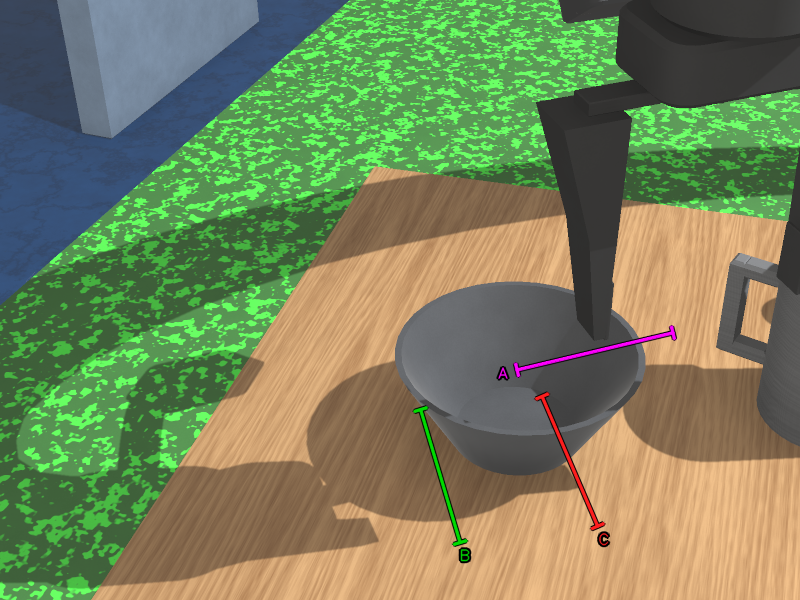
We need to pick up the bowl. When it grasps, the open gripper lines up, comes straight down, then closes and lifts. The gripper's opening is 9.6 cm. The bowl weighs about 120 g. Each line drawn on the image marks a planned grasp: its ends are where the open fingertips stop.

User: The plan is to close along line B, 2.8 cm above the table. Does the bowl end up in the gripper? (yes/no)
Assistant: no
